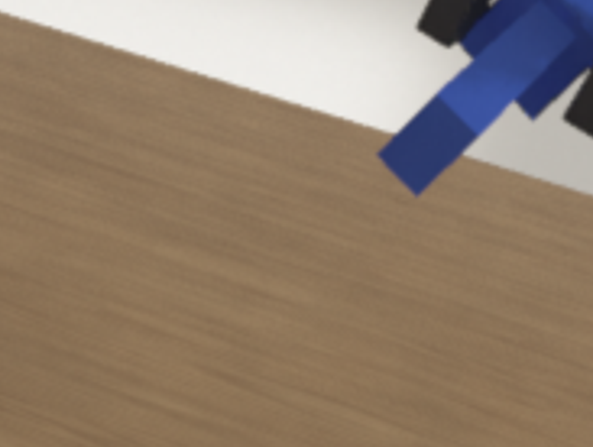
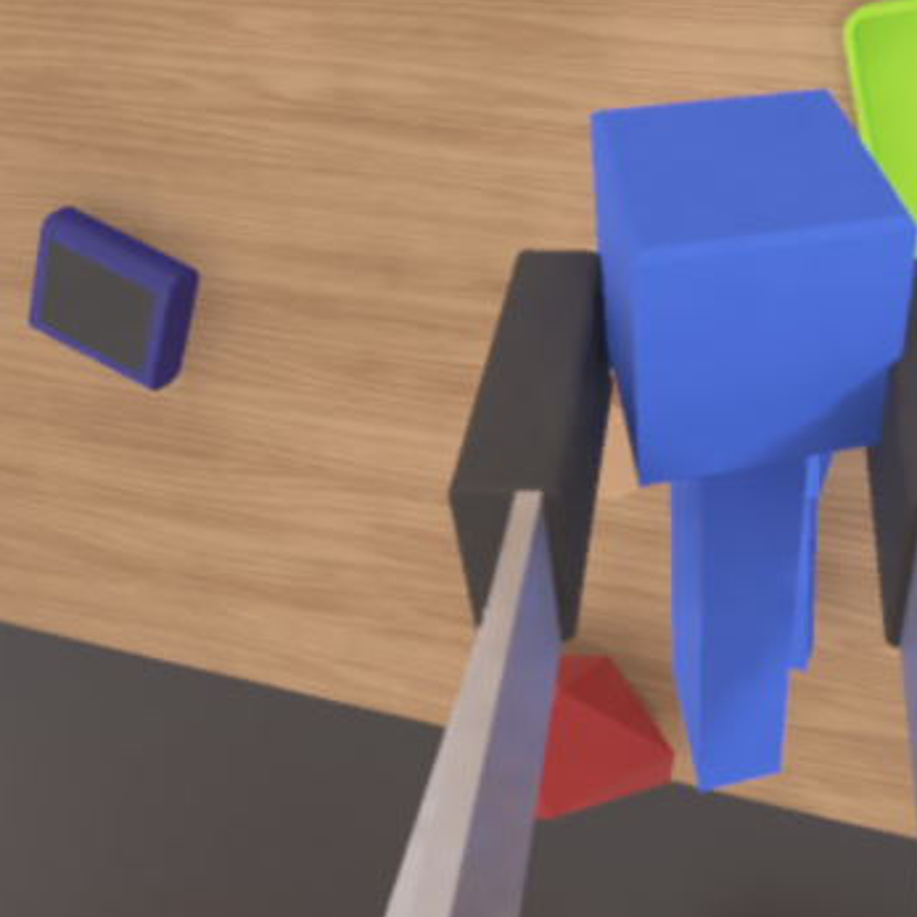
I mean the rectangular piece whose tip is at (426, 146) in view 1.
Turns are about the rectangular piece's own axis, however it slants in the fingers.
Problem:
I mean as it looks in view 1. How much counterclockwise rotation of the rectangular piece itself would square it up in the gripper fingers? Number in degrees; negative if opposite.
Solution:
15
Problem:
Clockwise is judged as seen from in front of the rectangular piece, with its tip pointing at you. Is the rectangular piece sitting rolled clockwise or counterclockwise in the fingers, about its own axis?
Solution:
clockwise
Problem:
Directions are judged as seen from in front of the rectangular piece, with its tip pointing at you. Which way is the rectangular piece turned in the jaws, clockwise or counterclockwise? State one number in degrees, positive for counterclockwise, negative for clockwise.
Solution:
-15
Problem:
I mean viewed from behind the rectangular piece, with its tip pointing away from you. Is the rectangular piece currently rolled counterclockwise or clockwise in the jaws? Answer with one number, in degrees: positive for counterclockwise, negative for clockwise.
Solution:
15
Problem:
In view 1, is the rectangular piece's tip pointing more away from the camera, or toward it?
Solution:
toward
